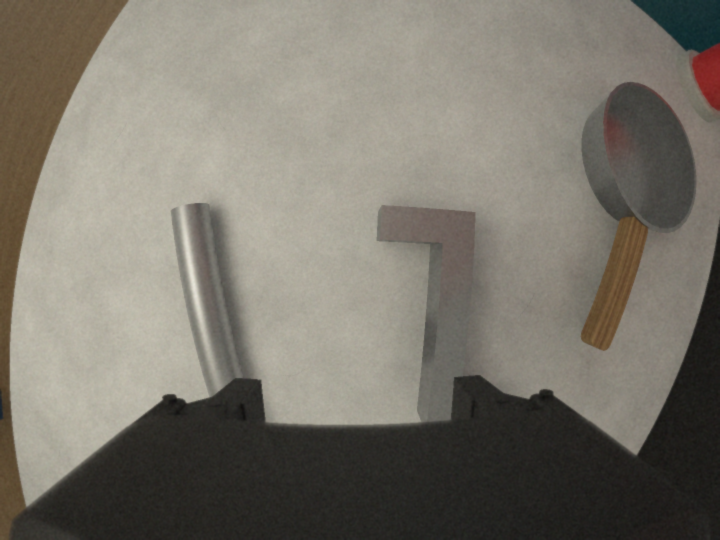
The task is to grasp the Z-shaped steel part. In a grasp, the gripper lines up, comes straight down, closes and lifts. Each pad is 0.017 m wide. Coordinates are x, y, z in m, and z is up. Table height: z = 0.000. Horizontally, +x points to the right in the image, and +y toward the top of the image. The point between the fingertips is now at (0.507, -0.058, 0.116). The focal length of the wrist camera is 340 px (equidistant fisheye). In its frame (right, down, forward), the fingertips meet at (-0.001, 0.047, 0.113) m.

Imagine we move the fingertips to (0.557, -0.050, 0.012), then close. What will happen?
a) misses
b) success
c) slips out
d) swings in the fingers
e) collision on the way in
b
